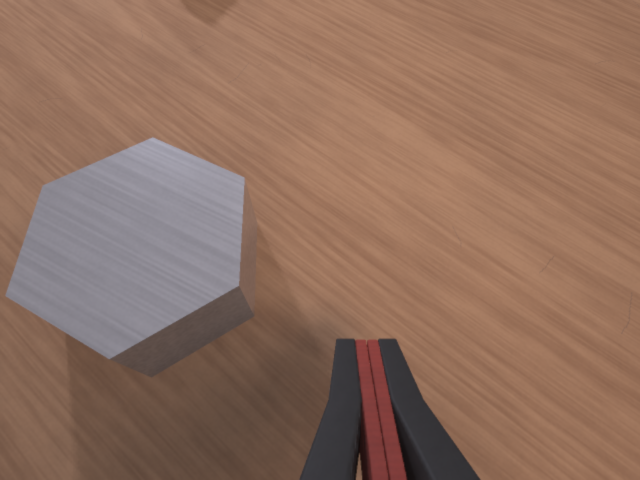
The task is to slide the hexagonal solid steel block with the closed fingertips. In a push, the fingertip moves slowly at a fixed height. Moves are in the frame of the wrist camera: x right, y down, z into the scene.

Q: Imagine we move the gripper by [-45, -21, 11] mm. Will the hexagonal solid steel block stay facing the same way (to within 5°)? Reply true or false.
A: true
